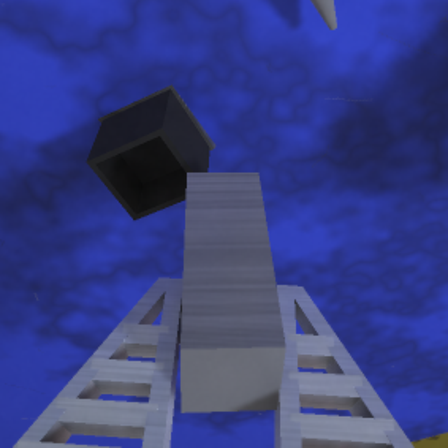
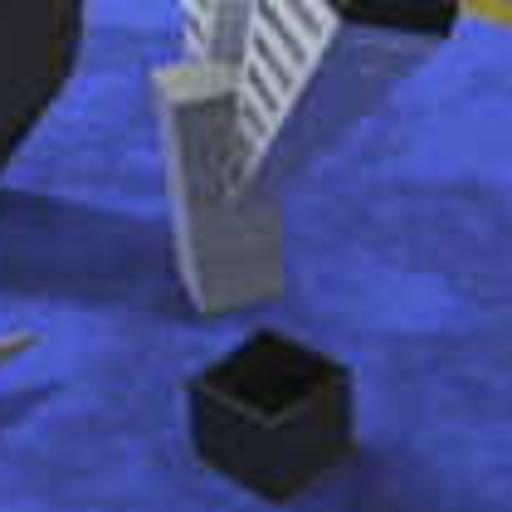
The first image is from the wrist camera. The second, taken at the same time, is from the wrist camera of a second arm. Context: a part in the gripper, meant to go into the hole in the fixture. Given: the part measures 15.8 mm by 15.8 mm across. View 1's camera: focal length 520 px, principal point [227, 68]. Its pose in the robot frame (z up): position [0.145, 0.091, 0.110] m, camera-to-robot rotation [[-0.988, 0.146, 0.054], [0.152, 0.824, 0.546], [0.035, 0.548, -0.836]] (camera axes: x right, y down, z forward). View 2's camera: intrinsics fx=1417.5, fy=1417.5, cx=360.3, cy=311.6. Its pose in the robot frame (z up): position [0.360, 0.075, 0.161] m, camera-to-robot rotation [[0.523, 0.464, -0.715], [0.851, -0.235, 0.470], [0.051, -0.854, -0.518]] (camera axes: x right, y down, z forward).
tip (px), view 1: [222, 200]
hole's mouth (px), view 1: [147, 177]
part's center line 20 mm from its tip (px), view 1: [225, 270]
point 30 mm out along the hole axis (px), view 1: [124, 280]
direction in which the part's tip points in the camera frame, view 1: [-0.05, -0.45, 0.89]
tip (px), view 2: [232, 284]
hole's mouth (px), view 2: [268, 374]
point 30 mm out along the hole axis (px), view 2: [259, 232]
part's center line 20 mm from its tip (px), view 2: [220, 189]
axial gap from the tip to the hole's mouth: 8.2 mm
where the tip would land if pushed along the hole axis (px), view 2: [235, 320]
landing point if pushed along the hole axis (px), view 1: [222, 176]
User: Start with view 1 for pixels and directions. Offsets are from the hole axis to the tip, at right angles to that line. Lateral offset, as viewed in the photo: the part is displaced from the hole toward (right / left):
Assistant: Right
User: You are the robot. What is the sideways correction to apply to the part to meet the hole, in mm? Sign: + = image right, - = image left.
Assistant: -17.9 mm
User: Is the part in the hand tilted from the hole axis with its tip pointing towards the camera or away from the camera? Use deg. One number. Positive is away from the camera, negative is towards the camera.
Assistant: 2
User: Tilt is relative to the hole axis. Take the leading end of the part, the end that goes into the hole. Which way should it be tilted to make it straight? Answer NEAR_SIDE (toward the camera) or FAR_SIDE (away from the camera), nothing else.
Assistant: NEAR_SIDE
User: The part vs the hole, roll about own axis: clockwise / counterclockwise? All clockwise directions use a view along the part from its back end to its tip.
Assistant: clockwise
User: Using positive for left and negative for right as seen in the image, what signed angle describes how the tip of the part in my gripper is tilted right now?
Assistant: 3°
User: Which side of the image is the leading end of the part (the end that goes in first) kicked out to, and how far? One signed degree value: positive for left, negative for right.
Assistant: 3°
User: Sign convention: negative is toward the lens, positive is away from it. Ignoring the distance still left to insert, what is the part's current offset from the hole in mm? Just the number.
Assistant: -2.8
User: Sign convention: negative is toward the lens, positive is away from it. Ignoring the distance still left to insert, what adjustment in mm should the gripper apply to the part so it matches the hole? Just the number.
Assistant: 2.8
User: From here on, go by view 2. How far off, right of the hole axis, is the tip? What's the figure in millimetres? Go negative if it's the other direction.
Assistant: -5.5
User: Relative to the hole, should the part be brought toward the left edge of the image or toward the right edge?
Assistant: It should be brought toward the right edge.
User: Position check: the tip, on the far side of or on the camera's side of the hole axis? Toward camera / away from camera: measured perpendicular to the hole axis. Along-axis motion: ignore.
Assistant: far side
